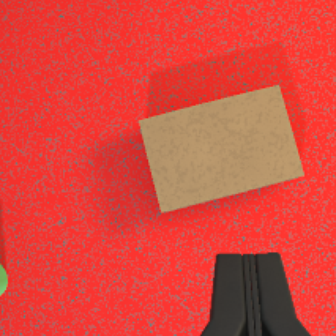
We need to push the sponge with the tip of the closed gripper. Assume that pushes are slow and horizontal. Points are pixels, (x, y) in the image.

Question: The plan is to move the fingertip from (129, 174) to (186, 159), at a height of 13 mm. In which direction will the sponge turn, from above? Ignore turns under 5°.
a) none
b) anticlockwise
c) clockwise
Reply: a
